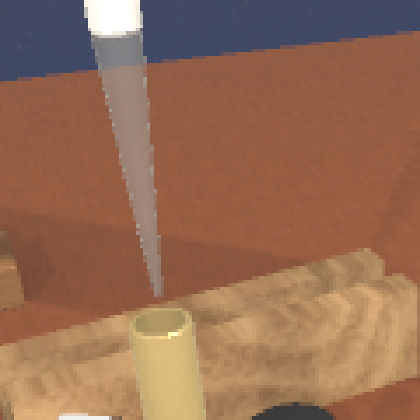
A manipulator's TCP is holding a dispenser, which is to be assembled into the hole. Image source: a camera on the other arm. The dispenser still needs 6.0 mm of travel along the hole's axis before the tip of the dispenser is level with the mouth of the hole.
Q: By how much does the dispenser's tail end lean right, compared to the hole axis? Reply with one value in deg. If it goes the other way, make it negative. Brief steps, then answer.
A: Leading end at (158, 294)
50 mm back along its center line: (119, 48)
If it were straight, that would be at (119, 48)
The difference has a component of 0.0 px left
At about 5.65 px/mm, that's 0.0 / 5.65 = 0.0 mm
Its tail end leans asin(0.0 / 50) = 0° that way
Answer: 0

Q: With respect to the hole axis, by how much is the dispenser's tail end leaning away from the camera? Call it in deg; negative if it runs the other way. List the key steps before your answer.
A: If it were straight, the dispenser would be seen about 63° from end-on
It's seen about 63° from end-on
Its tail end leans 63 - 63 = 0°
Answer: 0

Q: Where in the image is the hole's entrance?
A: (160, 321)

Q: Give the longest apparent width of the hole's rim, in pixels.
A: 53 px

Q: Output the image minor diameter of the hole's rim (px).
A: 24 px

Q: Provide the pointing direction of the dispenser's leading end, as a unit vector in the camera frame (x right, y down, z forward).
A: [0.04, 0.85, 0.52]

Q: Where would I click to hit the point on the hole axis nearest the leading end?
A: (156, 296)

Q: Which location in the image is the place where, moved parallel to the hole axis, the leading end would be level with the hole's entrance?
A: (162, 320)
